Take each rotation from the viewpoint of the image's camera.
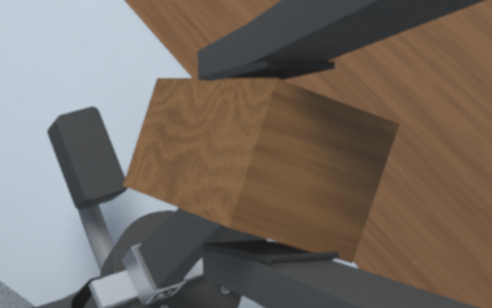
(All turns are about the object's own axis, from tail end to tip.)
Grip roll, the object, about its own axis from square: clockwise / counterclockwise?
Clockwise
